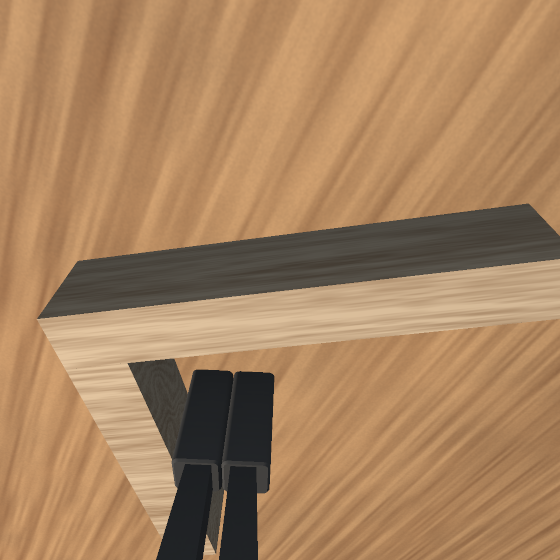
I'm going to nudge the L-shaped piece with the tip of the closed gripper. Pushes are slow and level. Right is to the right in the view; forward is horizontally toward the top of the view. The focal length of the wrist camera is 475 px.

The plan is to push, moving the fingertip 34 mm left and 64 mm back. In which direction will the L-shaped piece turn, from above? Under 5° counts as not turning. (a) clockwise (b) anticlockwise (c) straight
a

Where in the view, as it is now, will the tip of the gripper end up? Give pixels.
[144, 516]

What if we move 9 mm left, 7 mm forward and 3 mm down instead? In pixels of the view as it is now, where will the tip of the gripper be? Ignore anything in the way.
[200, 356]

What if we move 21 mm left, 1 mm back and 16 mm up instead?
[138, 437]

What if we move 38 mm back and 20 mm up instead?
[234, 540]

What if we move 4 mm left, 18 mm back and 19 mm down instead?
[231, 379]

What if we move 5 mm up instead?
[232, 399]
